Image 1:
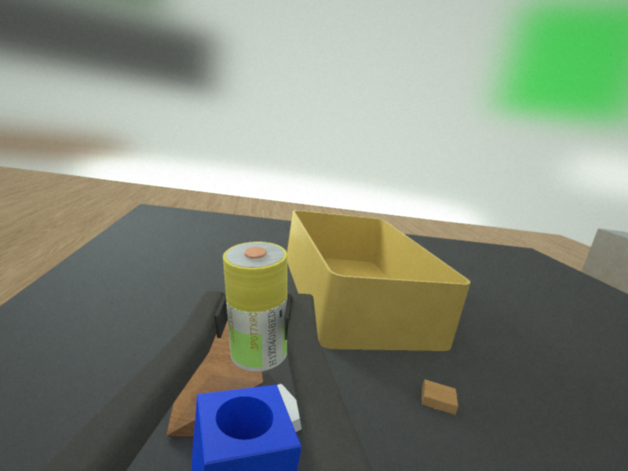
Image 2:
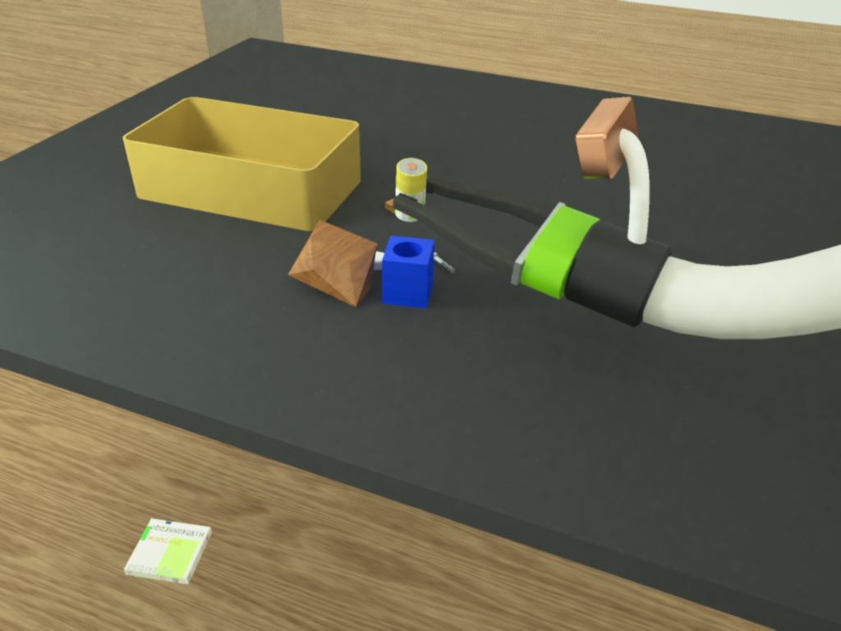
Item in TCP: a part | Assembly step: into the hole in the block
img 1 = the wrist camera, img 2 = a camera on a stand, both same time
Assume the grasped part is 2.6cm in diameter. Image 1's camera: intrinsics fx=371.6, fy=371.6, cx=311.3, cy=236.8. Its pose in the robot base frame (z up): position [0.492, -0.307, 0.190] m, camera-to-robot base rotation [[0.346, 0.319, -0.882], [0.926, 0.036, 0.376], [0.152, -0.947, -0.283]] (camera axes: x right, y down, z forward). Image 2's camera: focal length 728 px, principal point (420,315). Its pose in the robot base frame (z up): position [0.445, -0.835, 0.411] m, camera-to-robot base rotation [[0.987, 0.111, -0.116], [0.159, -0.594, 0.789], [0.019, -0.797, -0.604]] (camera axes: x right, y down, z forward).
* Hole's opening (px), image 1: (245,416)
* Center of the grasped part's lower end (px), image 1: (259,351)
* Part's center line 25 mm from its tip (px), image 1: (257,305)
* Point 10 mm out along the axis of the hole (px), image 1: (247,399)
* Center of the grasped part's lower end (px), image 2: (409,212)
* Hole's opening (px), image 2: (407,249)
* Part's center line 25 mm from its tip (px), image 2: (410,190)
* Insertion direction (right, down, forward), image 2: [-0.02, 0.80, 0.60]
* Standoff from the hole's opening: 37.4 mm
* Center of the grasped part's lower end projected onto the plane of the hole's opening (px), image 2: (409,248)
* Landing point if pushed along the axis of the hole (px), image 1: (250,417)

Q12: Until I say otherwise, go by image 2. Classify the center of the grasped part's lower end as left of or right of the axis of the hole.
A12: Right

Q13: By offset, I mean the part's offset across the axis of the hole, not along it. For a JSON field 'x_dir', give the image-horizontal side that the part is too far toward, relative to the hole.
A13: right

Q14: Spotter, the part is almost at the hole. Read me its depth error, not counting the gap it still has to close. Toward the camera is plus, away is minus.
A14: -2.4 mm

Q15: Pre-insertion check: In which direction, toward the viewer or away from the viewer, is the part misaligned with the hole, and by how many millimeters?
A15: Away from the viewer, 2.4 mm

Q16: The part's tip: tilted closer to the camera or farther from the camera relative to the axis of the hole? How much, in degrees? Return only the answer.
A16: 10 deg farther

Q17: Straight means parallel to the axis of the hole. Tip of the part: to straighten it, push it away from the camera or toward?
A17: Toward

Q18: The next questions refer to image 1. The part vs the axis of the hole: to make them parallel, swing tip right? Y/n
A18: No

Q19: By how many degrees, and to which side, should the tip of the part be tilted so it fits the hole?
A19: 8° to the left
